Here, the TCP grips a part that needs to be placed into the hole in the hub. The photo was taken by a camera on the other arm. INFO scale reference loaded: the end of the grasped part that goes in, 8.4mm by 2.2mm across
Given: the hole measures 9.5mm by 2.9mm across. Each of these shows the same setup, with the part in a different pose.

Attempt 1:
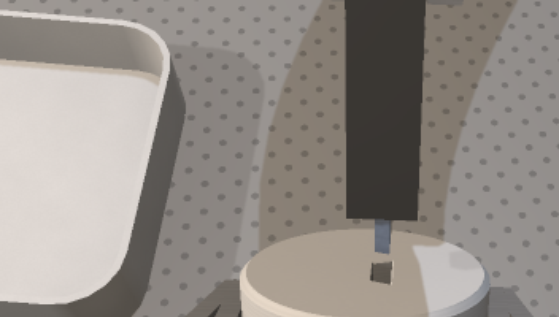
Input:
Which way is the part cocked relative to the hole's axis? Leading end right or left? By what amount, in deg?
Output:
0°
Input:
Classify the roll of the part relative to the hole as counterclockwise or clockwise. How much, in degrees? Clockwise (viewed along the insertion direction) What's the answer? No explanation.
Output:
0°
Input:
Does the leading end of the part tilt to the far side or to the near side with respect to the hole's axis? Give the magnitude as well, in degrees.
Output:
0°
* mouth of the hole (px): [381, 271]
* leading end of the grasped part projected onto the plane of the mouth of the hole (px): [382, 271]

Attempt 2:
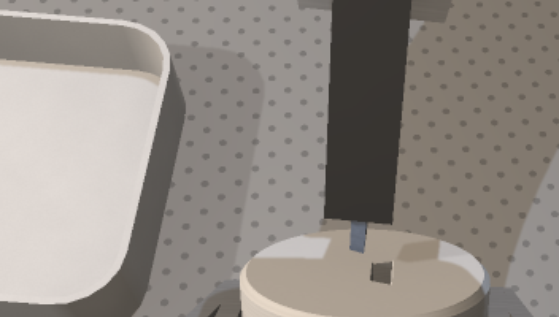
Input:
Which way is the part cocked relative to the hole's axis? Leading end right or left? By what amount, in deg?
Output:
left, 4°
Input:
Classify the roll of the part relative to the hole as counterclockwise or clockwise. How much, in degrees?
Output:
0°
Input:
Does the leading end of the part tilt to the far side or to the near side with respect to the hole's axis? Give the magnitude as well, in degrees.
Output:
far side, 4°
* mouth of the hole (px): [381, 271]
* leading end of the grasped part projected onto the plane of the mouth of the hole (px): [358, 259]

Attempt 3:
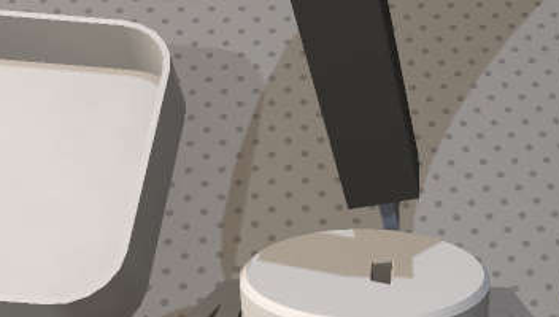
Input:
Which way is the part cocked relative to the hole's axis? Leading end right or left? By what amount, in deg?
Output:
right, 12°
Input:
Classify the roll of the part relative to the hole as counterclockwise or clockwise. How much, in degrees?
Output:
clockwise, 1°
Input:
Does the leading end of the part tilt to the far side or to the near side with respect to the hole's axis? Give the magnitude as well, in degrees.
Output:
far side, 14°
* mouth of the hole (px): [381, 271]
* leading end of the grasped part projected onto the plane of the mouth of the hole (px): [391, 272]

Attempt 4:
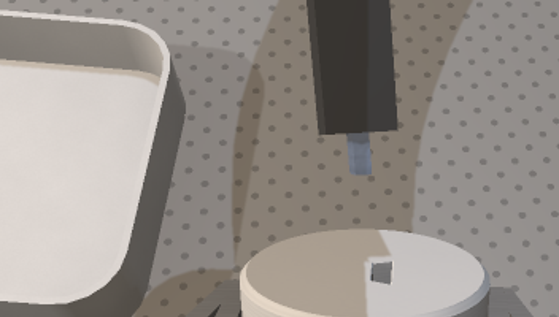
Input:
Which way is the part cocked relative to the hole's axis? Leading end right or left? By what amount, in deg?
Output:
right, 5°
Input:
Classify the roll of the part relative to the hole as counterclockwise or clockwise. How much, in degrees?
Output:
counterclockwise, 12°
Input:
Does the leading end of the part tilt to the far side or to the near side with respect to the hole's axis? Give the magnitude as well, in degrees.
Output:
near side, 13°
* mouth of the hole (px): [381, 271]
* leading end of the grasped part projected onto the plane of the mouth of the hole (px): [360, 266]

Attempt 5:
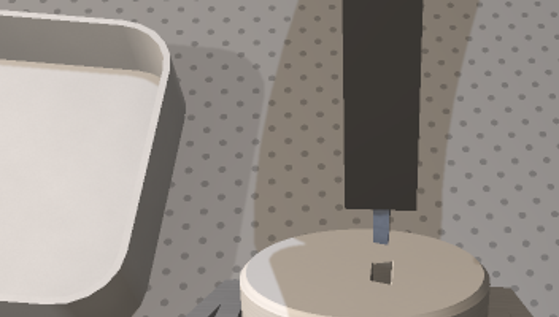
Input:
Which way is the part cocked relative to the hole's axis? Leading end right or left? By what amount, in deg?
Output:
0°
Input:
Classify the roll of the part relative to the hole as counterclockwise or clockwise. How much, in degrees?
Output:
0°
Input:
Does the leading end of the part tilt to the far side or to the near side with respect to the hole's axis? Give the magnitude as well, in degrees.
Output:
0°
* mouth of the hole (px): [381, 271]
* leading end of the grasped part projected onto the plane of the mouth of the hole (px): [381, 272]

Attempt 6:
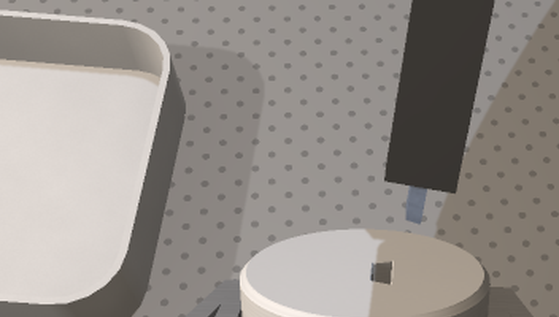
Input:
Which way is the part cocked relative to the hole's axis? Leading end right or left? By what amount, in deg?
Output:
left, 8°
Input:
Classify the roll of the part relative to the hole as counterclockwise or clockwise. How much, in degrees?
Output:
0°
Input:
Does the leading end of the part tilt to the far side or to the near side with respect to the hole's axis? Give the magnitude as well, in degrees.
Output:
0°
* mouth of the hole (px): [381, 271]
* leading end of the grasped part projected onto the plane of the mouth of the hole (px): [411, 272]

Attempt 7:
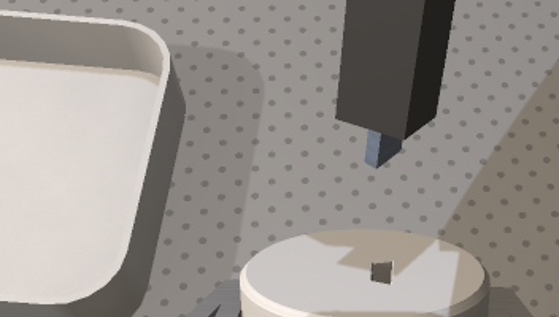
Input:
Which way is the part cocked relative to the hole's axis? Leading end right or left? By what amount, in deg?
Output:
left, 7°
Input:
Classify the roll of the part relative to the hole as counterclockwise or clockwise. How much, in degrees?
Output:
clockwise, 22°
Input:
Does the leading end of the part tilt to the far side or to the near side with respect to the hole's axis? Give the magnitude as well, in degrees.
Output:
far side, 8°
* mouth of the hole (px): [381, 271]
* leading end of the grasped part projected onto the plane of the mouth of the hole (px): [380, 276]

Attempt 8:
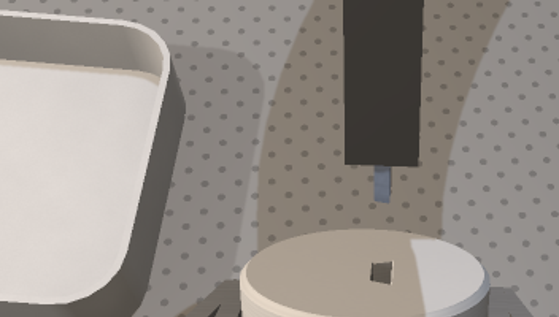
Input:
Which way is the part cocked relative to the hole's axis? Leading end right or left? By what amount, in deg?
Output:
0°
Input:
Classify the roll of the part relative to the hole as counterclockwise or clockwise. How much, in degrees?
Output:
0°
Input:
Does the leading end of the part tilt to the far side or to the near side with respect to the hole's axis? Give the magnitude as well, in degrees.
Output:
0°
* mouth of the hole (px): [381, 271]
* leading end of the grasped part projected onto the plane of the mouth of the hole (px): [381, 271]
